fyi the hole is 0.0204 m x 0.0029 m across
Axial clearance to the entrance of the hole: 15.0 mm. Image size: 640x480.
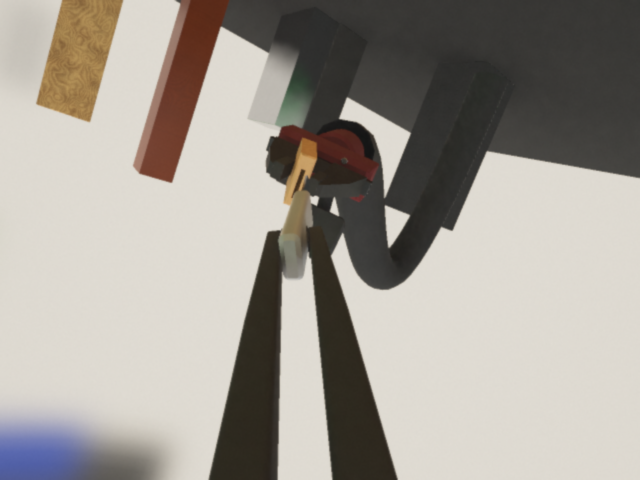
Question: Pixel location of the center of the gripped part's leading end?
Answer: (309, 186)
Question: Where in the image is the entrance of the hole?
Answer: (298, 184)
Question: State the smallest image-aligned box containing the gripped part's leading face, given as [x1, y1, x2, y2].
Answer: [307, 178, 310, 195]
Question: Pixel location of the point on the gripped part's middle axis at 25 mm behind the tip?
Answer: (305, 200)
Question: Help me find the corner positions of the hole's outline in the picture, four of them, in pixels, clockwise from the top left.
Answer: (301, 168), (305, 170), (295, 199), (291, 197)
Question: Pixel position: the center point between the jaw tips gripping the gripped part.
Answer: (295, 235)
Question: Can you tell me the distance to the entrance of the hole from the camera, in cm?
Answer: 26.4 cm
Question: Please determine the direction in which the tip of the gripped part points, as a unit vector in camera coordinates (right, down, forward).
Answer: [0.03, -0.43, 0.90]
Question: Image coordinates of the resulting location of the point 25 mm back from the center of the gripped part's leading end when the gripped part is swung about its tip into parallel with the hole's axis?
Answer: (308, 201)
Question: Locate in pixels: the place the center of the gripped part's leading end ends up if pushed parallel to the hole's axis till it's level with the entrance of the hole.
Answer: (309, 179)
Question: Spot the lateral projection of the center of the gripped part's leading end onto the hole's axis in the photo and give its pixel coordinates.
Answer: (297, 192)
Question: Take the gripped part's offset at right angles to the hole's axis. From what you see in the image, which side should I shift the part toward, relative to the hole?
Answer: The left
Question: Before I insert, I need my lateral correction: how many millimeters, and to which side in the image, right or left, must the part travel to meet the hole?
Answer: 6.8 mm, left
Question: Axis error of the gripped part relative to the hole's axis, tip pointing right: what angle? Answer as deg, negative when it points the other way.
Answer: 3.9
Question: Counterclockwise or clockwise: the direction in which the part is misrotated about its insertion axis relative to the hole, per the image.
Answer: counterclockwise
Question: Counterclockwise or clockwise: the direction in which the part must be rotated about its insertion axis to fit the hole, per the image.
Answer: clockwise
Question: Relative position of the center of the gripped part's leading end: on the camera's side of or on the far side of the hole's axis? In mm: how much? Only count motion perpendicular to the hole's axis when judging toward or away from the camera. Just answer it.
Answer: camera's side, 3.8 mm
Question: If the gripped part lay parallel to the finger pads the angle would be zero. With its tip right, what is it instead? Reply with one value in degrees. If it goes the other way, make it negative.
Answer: 6.4
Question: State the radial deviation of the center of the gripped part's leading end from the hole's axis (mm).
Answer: 7.8 mm
